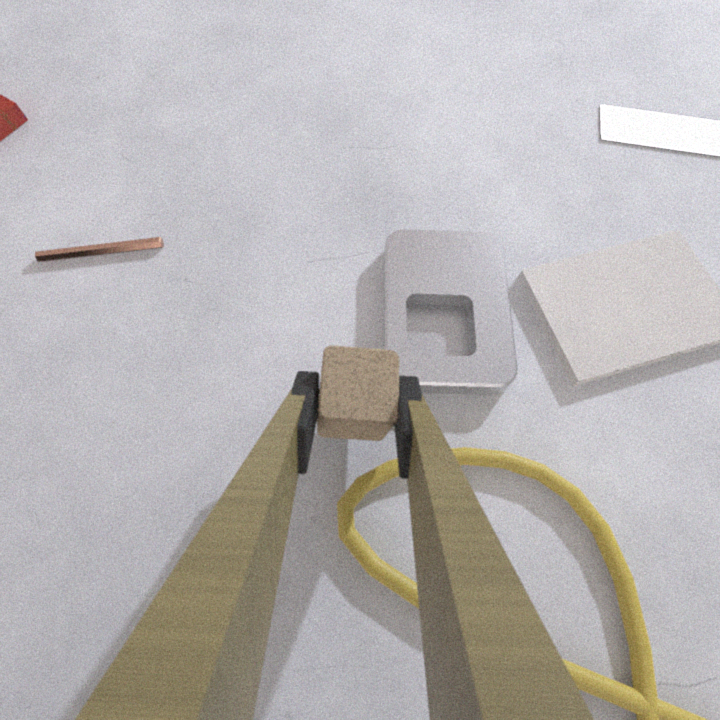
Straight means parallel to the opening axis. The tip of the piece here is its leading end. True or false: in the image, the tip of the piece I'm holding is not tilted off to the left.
False
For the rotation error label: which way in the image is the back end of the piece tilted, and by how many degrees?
Right, 5.3°
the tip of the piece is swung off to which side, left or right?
left
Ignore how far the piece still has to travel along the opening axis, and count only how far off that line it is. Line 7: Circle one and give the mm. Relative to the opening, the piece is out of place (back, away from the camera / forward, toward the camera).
Forward, toward the camera, 33.6 mm
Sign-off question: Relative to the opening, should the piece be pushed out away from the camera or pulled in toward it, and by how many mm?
Out away from the camera, 33.6 mm
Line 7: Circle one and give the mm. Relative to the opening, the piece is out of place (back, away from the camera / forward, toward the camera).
Forward, toward the camera, 33.6 mm
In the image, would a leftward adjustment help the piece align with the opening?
No
